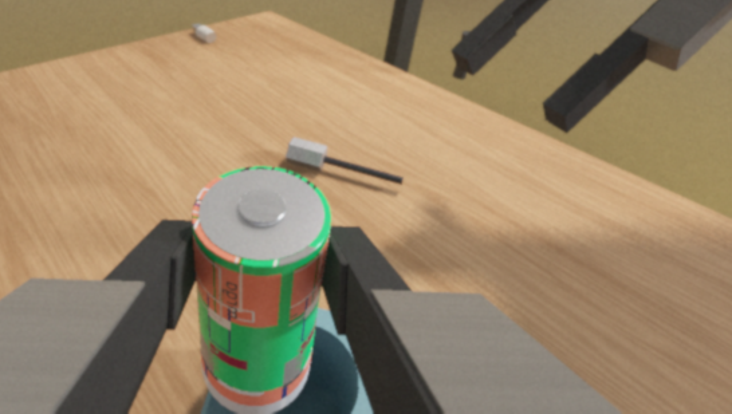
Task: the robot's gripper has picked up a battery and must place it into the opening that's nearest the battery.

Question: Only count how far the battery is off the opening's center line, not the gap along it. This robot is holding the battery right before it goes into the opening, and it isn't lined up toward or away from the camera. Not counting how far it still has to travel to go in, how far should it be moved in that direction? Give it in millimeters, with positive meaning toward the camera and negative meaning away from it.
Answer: +0.9 mm

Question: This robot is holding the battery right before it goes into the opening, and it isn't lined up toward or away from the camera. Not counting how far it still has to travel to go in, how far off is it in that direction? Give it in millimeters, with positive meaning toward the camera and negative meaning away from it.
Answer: -0.9 mm

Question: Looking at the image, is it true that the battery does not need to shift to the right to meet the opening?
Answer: No

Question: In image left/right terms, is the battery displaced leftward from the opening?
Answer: Yes

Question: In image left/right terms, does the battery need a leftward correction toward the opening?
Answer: No
